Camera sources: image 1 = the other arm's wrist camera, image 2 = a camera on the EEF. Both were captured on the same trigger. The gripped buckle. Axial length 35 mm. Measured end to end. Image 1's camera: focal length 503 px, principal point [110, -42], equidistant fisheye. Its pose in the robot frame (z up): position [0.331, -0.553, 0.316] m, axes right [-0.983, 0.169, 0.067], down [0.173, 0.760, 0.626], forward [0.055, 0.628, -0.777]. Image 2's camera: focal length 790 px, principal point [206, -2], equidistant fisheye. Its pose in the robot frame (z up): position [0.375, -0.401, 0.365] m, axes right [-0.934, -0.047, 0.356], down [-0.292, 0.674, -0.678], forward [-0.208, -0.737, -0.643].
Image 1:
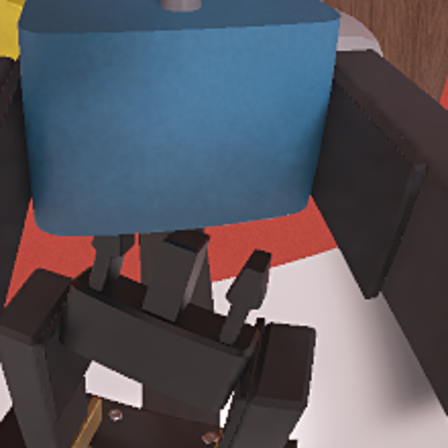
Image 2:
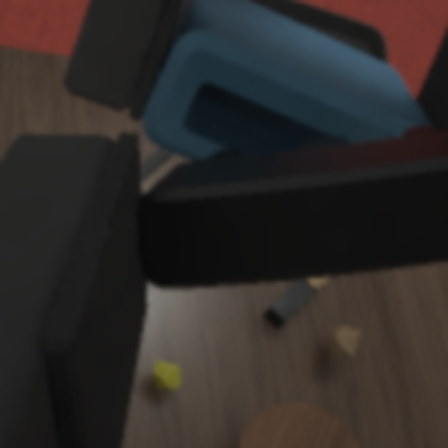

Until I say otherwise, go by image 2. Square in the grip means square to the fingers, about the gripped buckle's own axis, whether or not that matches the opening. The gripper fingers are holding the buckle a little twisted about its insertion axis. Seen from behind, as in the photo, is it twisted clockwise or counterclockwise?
Counterclockwise
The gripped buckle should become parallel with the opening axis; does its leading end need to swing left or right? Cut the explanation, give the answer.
Left
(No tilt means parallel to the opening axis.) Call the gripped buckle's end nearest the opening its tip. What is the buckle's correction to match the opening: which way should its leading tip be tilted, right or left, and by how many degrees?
Left, 3.4 degrees
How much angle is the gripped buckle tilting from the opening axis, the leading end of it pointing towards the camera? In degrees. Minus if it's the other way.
-15.5
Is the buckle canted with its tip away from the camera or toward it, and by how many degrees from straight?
Tip away from the camera, 15.5°
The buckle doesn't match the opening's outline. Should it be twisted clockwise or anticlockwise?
clockwise
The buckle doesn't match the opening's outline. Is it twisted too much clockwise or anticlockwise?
anticlockwise
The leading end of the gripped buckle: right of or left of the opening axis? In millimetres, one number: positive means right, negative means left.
4
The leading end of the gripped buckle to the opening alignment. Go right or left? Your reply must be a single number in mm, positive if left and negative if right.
4
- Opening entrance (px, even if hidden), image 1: [171, 198]
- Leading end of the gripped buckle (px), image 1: [187, 236]
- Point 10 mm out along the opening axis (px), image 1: [168, 240]
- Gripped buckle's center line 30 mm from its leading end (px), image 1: [149, 352]
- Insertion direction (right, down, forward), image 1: [-0.01, -0.98, -0.19]
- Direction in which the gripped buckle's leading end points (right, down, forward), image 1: [0.19, -0.98, 0.00]
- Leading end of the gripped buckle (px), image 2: [325, 164]
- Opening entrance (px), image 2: [295, 149]
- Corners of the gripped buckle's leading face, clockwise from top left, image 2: [216, 149], [428, 123], [434, 176], [223, 201]
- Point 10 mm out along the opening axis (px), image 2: [300, 178]
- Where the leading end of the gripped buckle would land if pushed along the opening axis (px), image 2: [320, 143]
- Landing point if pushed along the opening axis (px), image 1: [191, 205]
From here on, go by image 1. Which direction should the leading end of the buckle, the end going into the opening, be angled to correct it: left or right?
left
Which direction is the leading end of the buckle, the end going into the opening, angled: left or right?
right
